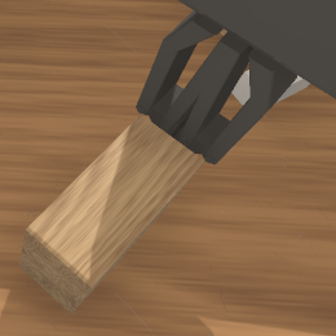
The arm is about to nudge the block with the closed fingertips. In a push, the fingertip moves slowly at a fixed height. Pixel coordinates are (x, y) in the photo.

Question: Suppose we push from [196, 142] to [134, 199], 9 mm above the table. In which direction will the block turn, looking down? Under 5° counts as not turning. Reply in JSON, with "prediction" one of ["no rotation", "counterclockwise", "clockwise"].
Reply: {"prediction": "no rotation"}
